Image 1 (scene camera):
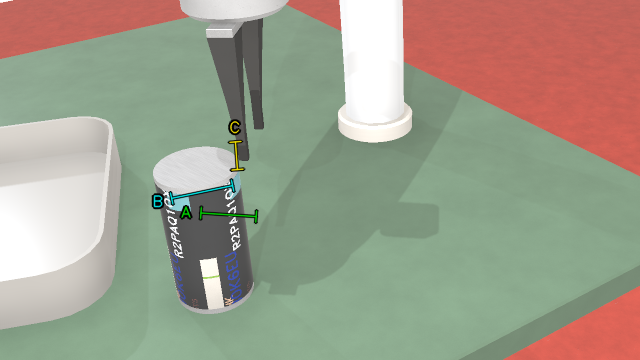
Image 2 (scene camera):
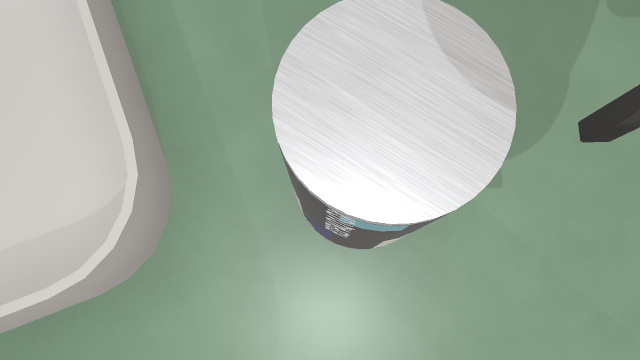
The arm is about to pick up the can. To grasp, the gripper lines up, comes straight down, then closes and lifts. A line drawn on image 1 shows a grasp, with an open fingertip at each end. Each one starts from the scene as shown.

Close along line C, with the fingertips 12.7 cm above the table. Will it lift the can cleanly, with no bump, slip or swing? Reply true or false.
false

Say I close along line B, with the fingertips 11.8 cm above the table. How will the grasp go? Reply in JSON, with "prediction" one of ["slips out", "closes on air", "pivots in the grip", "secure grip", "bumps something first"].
{"prediction": "slips out"}
